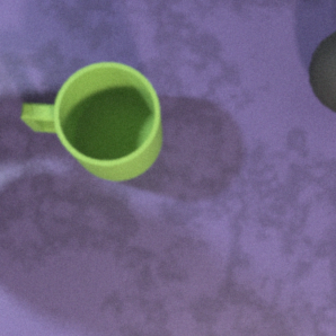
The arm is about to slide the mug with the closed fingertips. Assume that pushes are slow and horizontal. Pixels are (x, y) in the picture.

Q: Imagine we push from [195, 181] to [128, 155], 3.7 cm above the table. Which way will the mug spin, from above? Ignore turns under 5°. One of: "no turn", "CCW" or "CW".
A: CW
